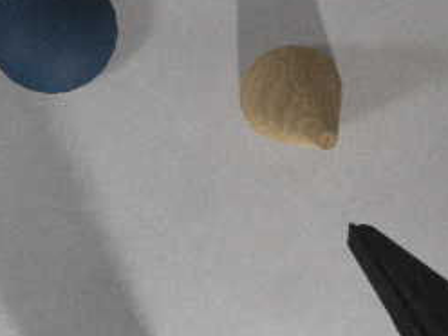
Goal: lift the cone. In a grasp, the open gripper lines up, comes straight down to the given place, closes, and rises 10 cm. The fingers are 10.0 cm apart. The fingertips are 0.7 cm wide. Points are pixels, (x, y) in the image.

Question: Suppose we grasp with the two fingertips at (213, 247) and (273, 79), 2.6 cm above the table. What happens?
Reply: A finger catches its edge, and pushes it aside.
